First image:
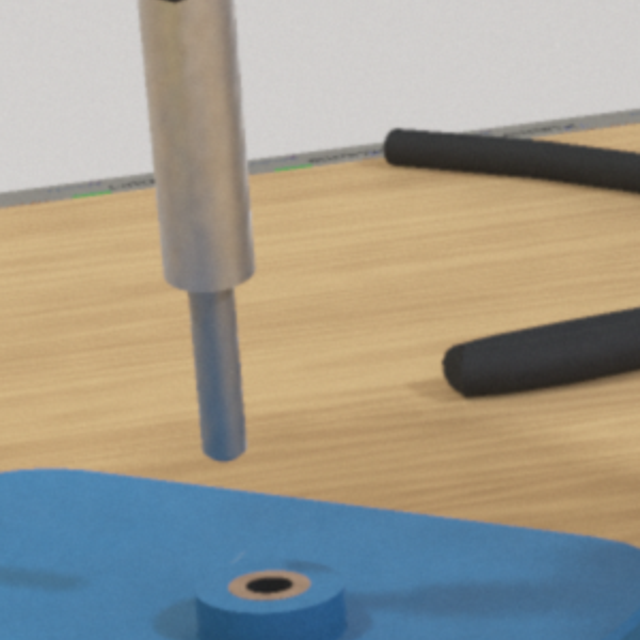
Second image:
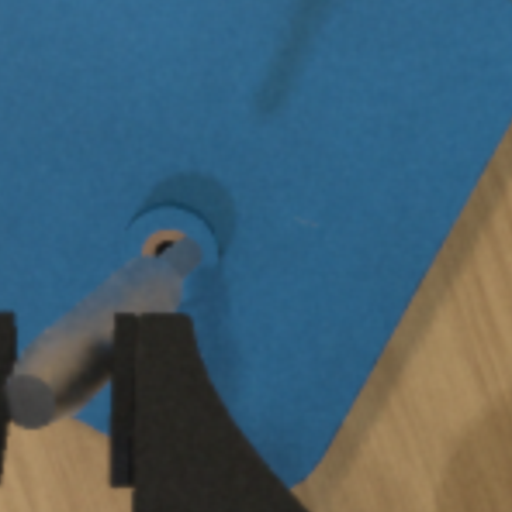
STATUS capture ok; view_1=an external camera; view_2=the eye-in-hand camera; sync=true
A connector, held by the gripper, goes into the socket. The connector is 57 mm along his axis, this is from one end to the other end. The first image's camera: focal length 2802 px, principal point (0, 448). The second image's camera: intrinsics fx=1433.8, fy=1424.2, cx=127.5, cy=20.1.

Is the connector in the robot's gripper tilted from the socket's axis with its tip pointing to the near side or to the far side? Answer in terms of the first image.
far side

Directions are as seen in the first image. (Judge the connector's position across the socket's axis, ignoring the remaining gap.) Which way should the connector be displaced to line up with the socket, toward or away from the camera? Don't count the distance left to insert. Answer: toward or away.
toward

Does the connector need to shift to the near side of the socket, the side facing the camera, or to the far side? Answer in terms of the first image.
near

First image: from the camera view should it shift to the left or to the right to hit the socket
to the right

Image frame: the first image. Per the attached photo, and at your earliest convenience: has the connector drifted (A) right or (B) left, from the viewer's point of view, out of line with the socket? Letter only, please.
B

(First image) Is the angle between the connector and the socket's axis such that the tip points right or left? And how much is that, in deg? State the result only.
1° right

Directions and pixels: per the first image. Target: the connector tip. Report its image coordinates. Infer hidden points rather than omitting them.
(225, 453)

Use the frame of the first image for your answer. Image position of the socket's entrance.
(269, 585)

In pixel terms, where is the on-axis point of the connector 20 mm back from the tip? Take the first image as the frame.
(207, 250)

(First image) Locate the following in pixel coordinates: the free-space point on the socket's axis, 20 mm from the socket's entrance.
(255, 368)

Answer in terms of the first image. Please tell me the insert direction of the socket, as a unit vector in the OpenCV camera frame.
[0.09, 0.95, 0.30]

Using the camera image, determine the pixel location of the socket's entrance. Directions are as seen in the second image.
(168, 255)

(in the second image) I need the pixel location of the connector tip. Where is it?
(188, 252)

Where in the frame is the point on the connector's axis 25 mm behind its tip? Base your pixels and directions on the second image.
(132, 304)

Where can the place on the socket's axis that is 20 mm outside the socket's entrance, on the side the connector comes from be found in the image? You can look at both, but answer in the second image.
(160, 295)

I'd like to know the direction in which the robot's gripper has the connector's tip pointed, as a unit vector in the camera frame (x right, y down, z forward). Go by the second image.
[0.29, -0.08, 0.95]

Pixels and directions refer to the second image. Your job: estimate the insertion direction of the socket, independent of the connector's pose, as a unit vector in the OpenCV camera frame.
[0.08, -0.08, 0.99]

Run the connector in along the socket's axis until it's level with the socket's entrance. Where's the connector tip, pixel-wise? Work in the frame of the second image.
(191, 231)

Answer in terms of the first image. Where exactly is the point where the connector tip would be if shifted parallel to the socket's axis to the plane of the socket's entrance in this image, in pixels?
(233, 574)

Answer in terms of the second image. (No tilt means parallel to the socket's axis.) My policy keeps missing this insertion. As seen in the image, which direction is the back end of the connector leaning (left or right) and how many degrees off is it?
Left, 12 degrees

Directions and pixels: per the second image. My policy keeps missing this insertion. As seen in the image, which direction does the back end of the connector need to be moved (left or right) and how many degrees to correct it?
Right, 12 degrees
